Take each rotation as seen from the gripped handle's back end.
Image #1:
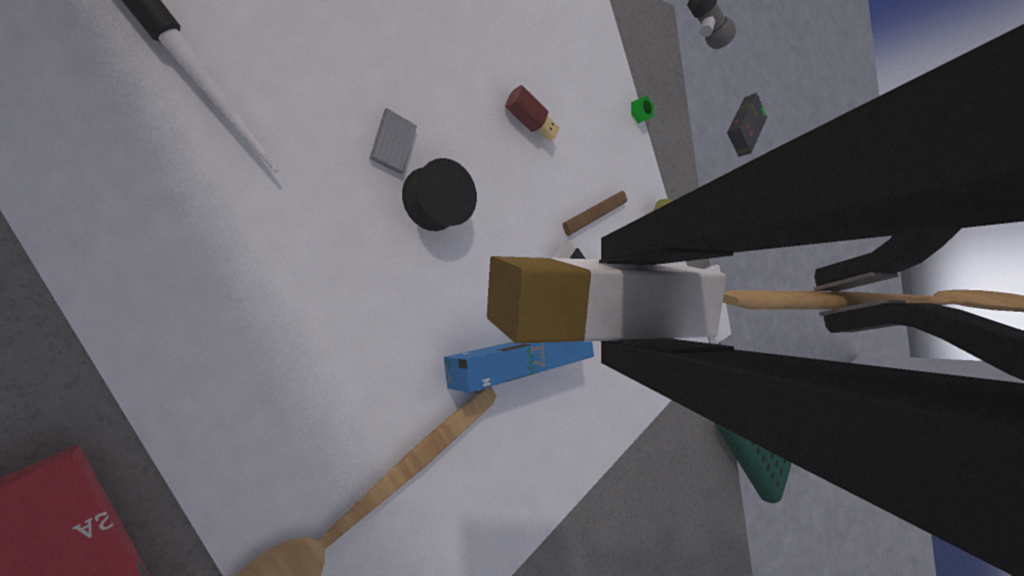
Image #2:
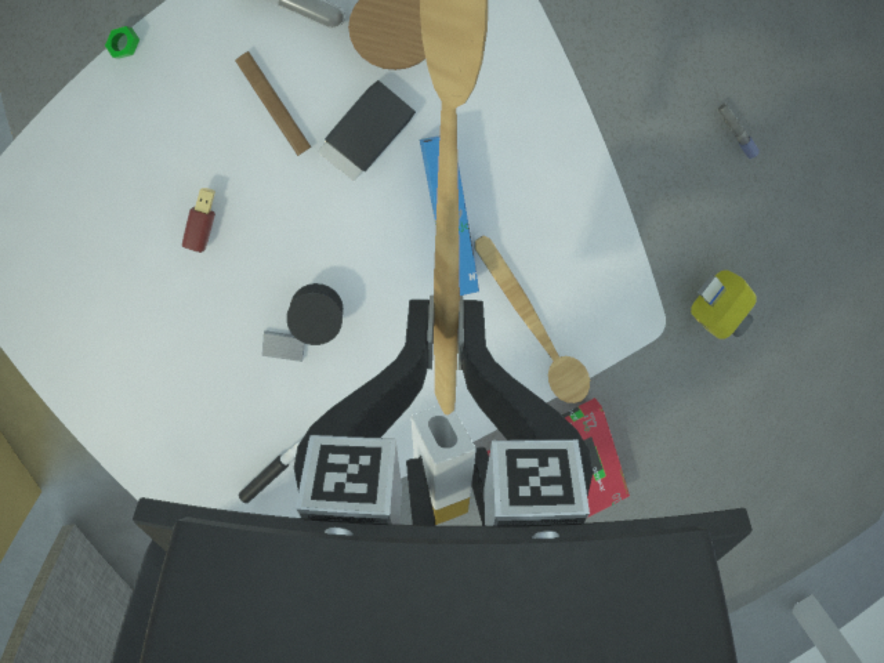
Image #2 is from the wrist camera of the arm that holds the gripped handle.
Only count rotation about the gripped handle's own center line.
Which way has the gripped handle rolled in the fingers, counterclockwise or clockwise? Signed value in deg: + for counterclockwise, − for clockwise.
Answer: 24
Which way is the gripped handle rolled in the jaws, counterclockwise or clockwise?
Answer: counterclockwise
